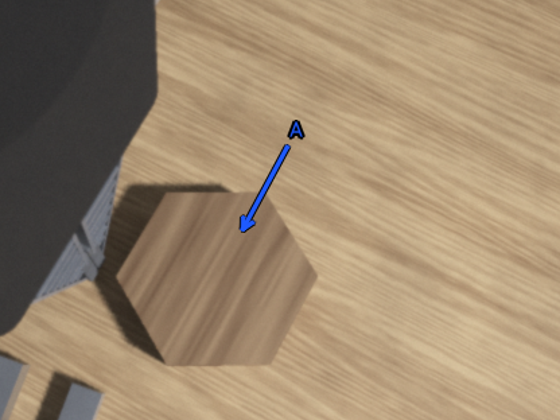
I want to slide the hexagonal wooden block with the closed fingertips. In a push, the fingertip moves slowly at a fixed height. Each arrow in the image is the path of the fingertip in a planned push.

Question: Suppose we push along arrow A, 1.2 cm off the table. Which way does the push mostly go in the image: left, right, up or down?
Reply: down

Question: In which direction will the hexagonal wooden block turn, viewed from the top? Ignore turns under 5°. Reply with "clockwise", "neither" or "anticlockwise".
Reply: neither
